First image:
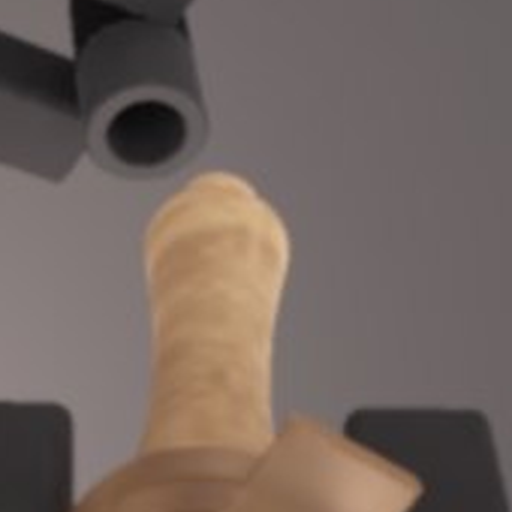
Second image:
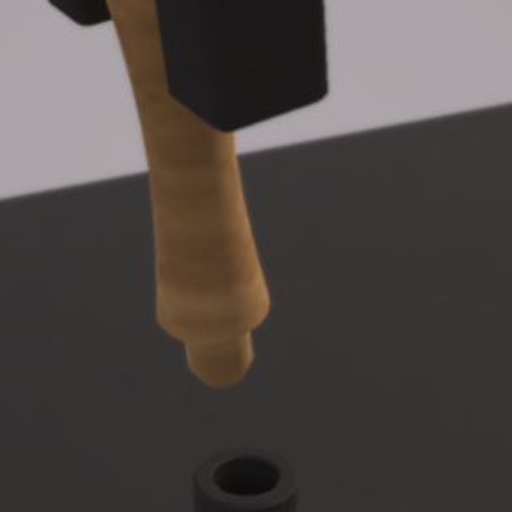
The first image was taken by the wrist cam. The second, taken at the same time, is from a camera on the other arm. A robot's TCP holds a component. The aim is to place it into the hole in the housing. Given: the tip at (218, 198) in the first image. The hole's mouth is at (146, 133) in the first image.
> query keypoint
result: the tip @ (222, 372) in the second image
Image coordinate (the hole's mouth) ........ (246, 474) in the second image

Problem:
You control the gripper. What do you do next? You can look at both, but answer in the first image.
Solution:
Swing the component's tail end 7 deg right and 14 deg away from the camera, pivoting on its tip. Shift the component 5.6 mm left and 0.7 mm toward the camera. Then slide it straight in.
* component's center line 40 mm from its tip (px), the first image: (207, 462)
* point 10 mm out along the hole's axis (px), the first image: (157, 199)
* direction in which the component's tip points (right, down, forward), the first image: [-0.01, -0.28, 0.96]
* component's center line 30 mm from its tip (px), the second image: (190, 148)
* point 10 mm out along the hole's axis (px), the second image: (247, 398)
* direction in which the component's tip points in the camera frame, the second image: [0.08, 0.82, 0.56]
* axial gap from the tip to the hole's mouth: 10.7 mm
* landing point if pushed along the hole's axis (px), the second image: (221, 451)
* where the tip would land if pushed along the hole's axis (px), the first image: (203, 128)
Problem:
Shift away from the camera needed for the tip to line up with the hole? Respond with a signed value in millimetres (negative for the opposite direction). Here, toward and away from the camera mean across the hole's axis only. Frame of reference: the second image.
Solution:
-4.8
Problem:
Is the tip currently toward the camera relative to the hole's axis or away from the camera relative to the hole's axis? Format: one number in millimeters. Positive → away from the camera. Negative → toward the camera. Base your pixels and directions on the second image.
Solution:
4.8
